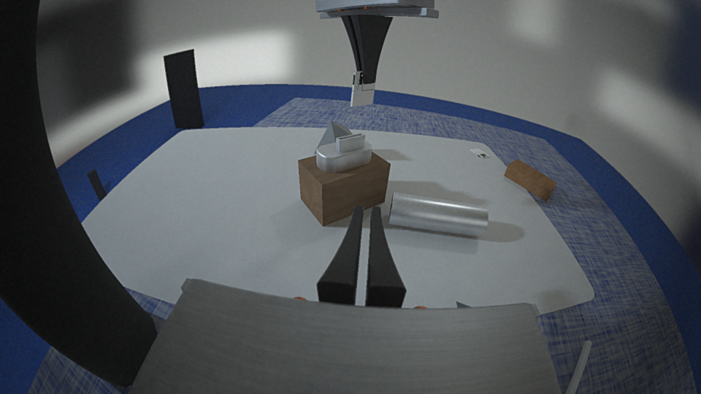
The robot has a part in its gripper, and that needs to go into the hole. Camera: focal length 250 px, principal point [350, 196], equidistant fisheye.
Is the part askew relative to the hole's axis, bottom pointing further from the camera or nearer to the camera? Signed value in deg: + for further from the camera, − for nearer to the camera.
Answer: 3
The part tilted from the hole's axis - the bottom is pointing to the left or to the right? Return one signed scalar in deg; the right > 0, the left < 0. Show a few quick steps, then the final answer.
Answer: Bottom at [361, 105]
20 mm back along its center line: [364, 84]
If it were straight, that would be at [363, 83]
The difference has a component of 0.9 px to the right
At about 1.14 px/mm, that's 0.9 / 1.14 = 0.8 mm
Its rear end leans asin(0.8 / 20) = 2° that way, so its bottom points to the left
So: -2
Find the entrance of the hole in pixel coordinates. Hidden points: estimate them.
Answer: [351, 136]
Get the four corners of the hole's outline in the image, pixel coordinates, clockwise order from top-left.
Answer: [338, 138], [360, 133], [362, 134], [340, 139]
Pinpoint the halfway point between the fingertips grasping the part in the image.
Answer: [366, 82]
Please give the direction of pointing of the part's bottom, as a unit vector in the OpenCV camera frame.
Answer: [-0.09, 0.76, 0.64]
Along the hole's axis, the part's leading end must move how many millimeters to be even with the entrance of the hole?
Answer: 29.3 mm
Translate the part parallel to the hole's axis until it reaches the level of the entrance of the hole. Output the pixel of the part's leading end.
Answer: [359, 134]
